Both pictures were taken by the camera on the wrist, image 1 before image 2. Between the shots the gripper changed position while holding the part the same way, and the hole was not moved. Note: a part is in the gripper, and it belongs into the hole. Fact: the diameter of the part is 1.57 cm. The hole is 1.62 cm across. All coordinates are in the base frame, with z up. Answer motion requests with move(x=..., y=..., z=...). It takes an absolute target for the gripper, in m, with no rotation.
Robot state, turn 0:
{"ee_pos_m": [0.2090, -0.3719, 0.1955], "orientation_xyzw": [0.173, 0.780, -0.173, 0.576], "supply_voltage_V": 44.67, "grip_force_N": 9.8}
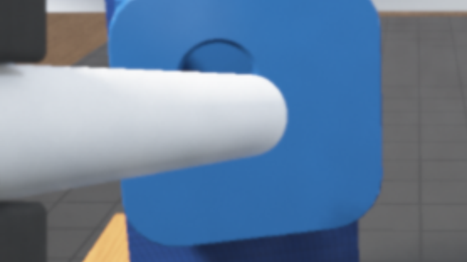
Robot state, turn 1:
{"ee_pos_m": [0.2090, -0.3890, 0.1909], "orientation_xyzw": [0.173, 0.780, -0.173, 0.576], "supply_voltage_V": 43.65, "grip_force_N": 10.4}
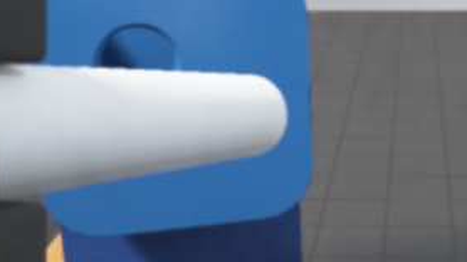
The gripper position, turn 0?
[0.2090, -0.3719, 0.1955]
